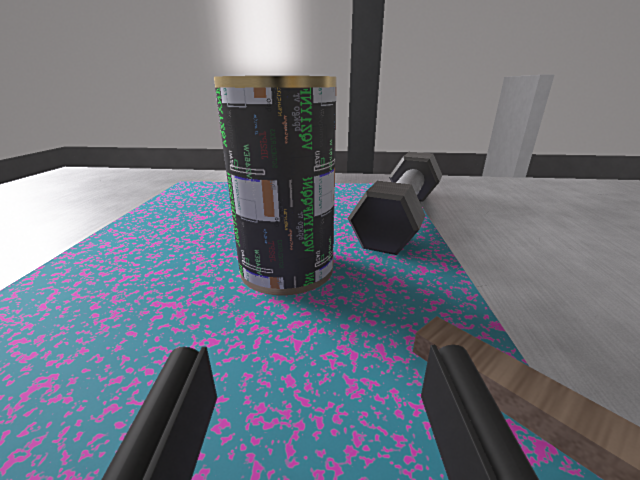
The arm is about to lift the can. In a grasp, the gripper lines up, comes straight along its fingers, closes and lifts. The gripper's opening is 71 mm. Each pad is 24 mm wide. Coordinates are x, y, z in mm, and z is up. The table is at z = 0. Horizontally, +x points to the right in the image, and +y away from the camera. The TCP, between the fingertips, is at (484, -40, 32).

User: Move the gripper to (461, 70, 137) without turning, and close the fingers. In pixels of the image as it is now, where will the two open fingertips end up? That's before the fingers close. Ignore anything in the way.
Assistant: (200, 42) and (342, 42)

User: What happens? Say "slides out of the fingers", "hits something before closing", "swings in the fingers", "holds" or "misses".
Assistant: misses
